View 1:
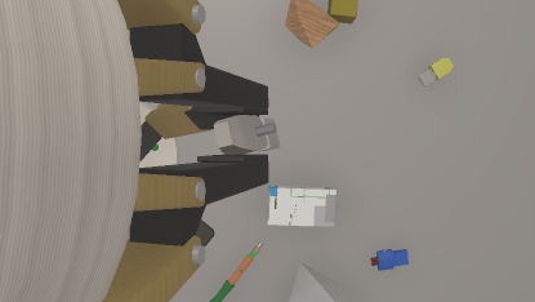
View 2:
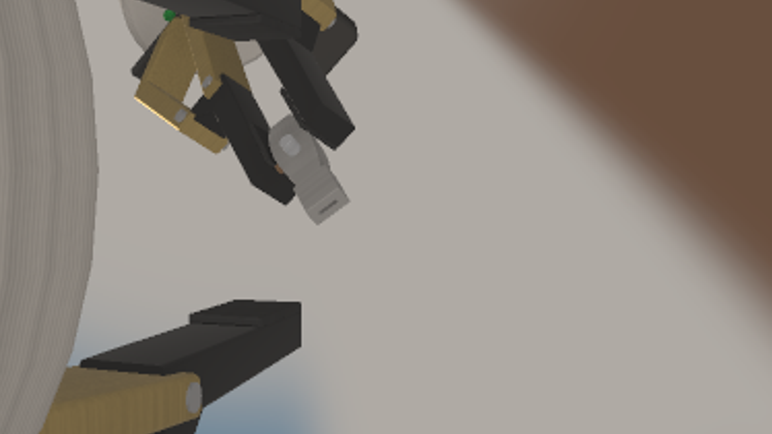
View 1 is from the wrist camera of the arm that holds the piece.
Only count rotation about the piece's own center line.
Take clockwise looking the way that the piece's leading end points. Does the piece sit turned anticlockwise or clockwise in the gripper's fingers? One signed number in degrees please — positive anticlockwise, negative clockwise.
13.7
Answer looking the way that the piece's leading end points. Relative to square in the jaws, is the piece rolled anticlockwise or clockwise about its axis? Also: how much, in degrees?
13.7° anticlockwise
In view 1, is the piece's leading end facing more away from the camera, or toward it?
Away
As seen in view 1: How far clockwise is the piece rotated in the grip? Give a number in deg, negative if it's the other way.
-13.7
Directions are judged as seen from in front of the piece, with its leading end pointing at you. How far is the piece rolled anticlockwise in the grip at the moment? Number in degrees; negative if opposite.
-13.7
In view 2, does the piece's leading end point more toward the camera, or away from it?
Toward
